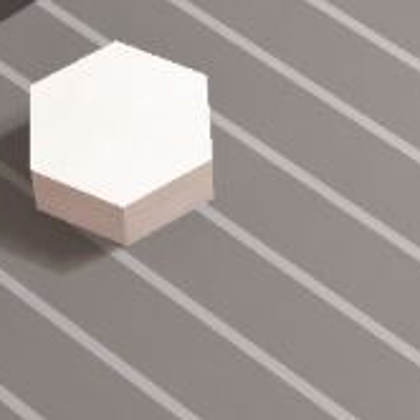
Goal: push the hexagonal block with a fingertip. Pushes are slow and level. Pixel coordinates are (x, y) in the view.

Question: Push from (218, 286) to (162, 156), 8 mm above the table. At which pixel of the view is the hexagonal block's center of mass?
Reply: (121, 142)

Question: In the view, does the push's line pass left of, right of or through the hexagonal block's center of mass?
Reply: Right of it

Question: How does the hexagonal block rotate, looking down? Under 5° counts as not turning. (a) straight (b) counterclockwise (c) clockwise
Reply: b
